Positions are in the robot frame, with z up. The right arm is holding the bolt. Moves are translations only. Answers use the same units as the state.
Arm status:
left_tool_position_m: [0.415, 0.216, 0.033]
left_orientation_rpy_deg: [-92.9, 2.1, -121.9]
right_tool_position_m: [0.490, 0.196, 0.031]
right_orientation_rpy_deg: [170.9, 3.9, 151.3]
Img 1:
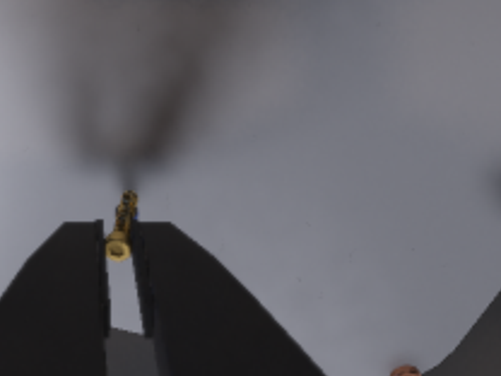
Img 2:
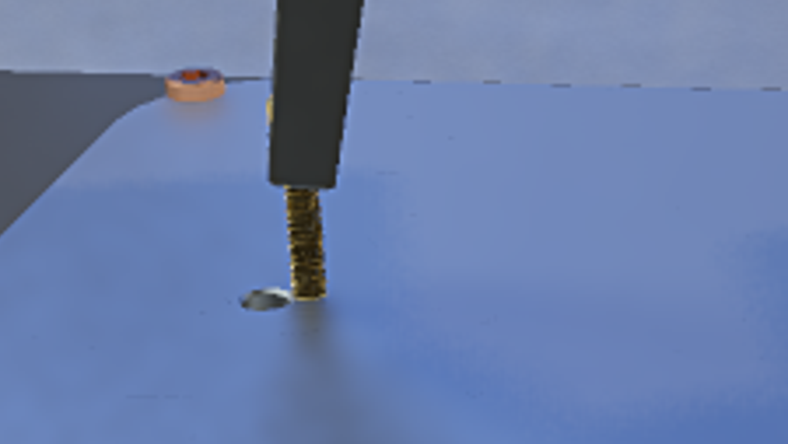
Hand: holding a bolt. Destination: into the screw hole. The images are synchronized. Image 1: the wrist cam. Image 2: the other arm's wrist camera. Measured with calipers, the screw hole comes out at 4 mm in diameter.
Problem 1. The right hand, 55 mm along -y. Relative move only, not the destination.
[0.000, -0.055, 0.000]
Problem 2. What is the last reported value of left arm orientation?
[-92.9, 2.1, -121.9]
